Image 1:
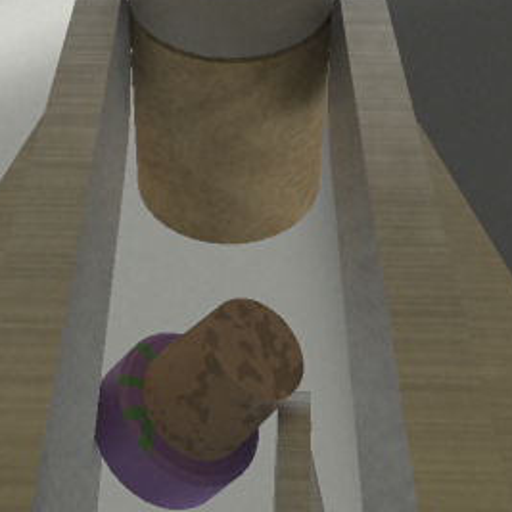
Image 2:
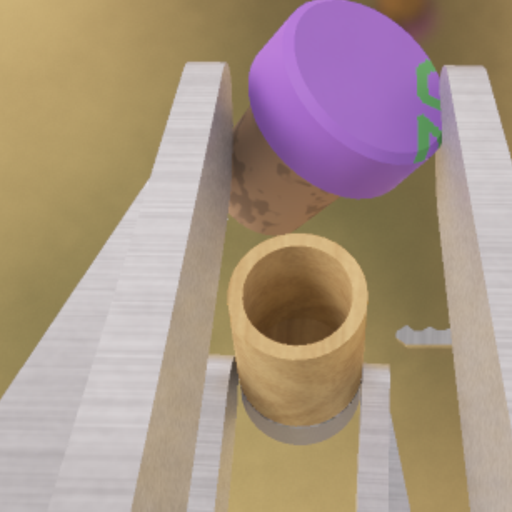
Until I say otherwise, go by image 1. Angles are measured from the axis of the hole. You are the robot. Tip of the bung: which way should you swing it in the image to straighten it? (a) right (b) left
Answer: b
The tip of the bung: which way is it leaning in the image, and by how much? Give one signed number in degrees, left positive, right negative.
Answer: -32°
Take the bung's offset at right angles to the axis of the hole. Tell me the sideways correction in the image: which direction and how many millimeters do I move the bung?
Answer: Left, 4.4 mm
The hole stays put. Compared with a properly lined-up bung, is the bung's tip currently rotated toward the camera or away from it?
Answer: The tip is rotated 3° toward the camera.
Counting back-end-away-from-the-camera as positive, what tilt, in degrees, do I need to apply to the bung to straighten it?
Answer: -3 degrees
